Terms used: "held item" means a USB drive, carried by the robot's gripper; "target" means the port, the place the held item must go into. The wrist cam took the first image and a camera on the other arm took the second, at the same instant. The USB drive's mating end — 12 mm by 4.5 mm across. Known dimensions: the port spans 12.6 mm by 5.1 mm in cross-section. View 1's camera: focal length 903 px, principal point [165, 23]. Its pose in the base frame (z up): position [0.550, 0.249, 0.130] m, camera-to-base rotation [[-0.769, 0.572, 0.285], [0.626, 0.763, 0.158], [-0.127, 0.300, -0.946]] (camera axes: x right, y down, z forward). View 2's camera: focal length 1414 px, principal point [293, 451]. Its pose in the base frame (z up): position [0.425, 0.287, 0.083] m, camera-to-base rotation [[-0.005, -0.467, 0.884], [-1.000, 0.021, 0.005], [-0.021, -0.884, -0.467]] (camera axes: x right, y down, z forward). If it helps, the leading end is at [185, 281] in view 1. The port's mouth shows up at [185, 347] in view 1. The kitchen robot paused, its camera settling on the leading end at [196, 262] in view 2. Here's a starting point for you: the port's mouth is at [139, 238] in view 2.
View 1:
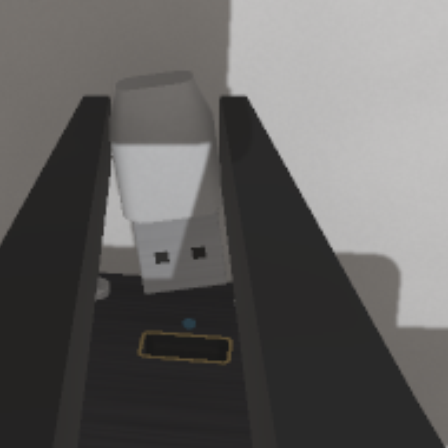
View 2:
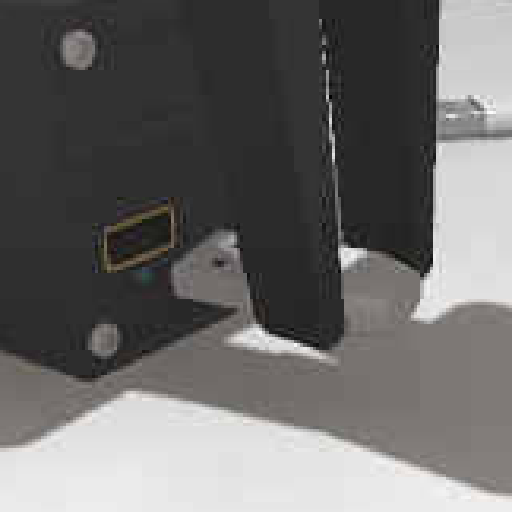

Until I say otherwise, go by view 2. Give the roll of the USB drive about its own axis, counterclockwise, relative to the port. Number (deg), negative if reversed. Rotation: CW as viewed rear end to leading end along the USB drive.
7.3
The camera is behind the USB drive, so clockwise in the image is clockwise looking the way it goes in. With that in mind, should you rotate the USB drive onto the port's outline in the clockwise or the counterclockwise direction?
Rotate it in the clockwise direction.
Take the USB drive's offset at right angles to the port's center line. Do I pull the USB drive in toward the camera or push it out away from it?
Pull it in toward the camera, 0.8 mm.
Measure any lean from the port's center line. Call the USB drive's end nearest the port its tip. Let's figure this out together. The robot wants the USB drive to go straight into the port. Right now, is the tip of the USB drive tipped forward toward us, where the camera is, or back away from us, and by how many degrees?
Forward toward us, 7.5 degrees.
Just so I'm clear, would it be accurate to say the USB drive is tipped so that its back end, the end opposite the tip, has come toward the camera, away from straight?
No
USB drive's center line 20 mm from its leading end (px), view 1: [166, 156]
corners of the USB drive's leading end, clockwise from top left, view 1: [145, 277], [225, 267], [227, 284], [144, 295]
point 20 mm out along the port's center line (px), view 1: [186, 227]
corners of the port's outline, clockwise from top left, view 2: [105, 233], [169, 208], [172, 243], [109, 268]
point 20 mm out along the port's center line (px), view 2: [249, 268]
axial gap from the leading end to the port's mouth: 10.4 mm
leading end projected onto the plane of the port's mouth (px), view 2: [141, 247]
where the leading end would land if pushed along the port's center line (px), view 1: [185, 341]
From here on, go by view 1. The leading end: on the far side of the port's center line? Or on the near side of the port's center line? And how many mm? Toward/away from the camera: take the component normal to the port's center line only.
1.3 mm to the far side
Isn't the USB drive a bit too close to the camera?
No
